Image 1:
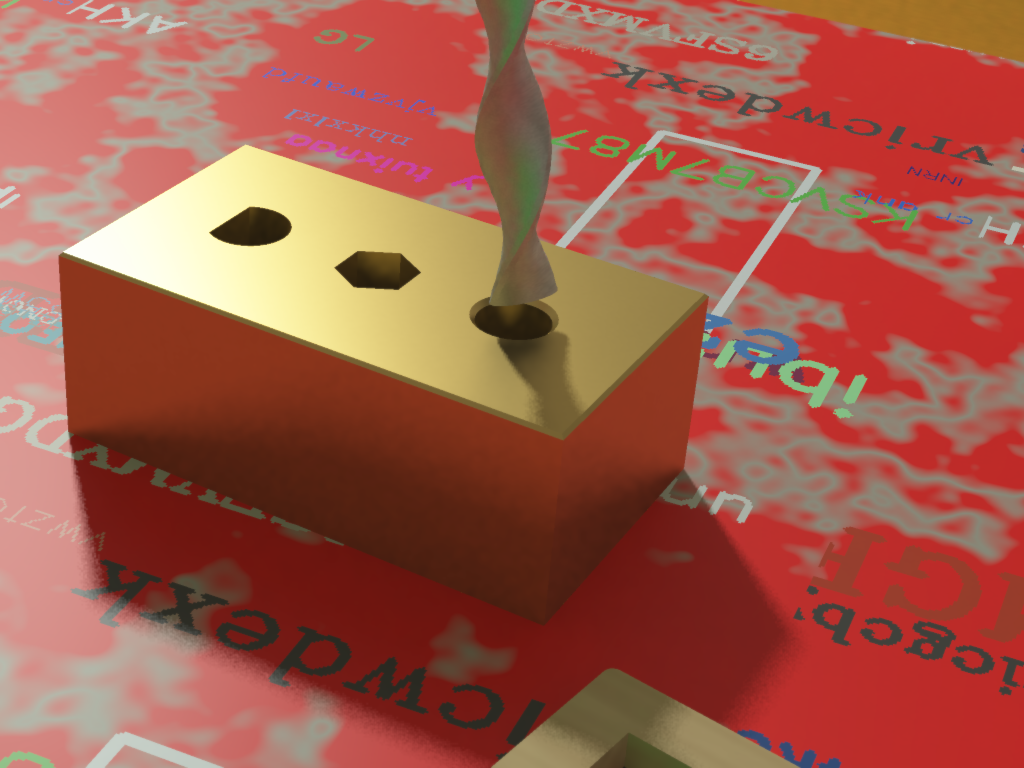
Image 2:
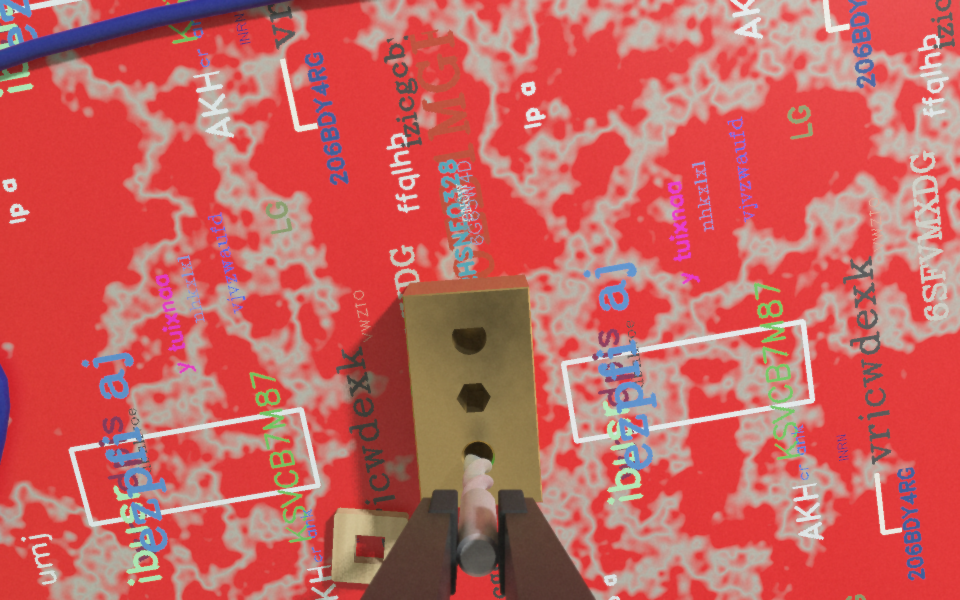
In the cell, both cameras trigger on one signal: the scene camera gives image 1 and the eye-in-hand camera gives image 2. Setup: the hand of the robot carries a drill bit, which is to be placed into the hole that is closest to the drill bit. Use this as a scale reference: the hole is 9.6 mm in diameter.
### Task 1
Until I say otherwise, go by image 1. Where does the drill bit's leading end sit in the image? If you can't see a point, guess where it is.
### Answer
(523, 296)

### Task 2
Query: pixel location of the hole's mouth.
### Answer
(514, 316)

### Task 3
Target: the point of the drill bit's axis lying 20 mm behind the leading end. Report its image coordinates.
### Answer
(513, 139)

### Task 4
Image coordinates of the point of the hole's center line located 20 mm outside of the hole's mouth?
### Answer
(526, 169)

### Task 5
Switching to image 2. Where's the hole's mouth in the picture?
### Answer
(478, 456)

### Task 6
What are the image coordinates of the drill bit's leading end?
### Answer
(477, 463)

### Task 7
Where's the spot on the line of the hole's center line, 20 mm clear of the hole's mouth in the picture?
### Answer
(477, 480)

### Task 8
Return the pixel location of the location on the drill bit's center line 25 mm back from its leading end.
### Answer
(477, 481)

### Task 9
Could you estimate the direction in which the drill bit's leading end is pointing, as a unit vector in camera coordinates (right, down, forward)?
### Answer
[0.00, 0.00, 1.00]

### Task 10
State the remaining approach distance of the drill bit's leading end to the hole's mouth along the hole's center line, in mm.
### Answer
3.4 mm

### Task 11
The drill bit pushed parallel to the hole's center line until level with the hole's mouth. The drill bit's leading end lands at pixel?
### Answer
(477, 459)

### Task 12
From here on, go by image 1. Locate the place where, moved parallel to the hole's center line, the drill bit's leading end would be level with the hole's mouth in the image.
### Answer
(521, 320)

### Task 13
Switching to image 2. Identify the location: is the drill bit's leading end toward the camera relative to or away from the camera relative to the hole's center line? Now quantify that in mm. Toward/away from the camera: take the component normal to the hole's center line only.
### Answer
1.2 mm away

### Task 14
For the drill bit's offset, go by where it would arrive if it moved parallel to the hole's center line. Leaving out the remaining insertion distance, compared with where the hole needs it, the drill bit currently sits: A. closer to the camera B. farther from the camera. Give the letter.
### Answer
B

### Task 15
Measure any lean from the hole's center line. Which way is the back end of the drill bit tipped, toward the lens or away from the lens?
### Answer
Toward the lens

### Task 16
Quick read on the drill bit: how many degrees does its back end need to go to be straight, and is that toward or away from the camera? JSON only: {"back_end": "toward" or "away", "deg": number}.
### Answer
{"back_end": "away", "deg": 10}

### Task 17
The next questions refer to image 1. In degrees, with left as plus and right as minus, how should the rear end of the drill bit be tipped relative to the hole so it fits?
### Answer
-8°

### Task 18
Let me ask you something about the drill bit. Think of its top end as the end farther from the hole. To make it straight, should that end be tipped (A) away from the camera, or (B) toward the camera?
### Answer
B
